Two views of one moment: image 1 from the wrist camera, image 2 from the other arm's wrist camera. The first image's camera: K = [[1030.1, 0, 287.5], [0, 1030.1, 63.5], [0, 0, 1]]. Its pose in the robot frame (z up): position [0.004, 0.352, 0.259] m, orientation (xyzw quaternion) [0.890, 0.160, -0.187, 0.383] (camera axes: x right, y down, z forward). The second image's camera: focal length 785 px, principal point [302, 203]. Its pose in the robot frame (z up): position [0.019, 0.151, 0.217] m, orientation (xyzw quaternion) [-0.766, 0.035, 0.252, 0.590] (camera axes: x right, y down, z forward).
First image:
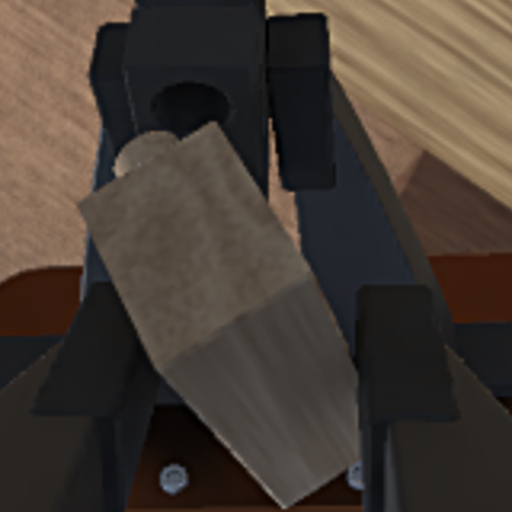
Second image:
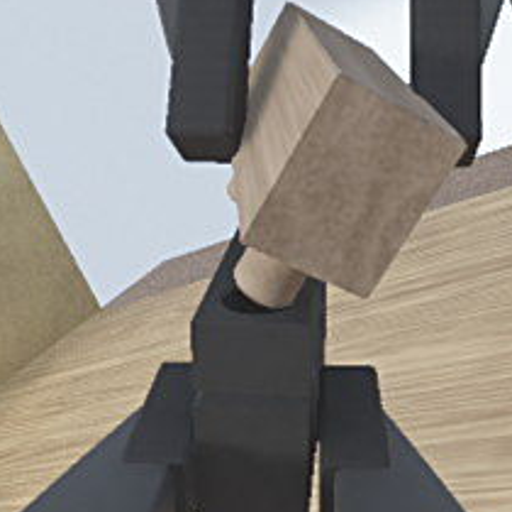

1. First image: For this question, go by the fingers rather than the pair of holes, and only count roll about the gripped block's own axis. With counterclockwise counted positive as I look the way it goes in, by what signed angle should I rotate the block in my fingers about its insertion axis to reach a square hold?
-14°

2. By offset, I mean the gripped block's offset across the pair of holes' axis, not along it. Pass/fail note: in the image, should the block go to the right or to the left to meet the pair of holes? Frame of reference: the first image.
To the right

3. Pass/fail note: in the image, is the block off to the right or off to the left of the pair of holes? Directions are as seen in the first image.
Off to the left

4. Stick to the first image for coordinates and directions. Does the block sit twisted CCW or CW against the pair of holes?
It sits twisted 13° CCW.

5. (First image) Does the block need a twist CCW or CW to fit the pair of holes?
It needs a 13° twist CW.

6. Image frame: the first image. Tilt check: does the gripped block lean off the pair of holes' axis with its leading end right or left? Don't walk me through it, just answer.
left

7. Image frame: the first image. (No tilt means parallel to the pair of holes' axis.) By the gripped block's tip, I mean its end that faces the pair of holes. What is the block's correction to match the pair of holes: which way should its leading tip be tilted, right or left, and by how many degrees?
Right, 29 degrees

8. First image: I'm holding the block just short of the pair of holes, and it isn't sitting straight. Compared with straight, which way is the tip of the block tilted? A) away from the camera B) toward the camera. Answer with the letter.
A

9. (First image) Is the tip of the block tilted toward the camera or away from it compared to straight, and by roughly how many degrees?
Away from the camera, 6°
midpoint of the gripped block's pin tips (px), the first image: [183, 213]
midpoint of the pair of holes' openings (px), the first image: [202, 182]
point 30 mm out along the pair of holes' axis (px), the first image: [181, 424]
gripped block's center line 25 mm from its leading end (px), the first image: [280, 383]
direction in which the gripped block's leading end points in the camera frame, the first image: [-0.47, -0.63, 0.62]
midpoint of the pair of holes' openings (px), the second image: [271, 257]
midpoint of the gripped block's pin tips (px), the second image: [252, 241]
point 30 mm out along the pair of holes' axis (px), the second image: [270, 38]
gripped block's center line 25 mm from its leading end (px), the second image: [346, 81]
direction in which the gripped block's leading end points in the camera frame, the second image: [-0.49, 0.82, 0.28]
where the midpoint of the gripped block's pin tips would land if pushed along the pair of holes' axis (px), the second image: [253, 262]
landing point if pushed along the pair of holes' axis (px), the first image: [185, 192]
